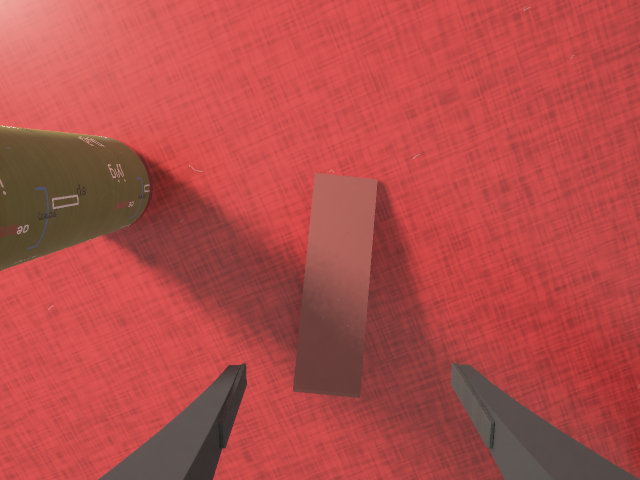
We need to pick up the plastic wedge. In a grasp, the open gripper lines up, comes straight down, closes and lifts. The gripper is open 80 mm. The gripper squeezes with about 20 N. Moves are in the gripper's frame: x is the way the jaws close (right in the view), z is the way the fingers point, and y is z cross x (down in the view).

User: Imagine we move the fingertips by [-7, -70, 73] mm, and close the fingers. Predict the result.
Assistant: The fingers miss it, and close on air.

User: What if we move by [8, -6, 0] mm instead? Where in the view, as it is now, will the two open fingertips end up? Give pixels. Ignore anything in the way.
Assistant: [266, 359] and [472, 358]

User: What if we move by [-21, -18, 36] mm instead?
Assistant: [213, 300] and [385, 300]

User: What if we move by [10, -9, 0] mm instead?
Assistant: [270, 351] and [477, 350]

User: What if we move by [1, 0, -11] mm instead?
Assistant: [244, 388] and [463, 388]

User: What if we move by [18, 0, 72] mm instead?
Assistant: [301, 310] and [445, 310]

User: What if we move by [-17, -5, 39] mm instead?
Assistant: [224, 323] and [391, 323]
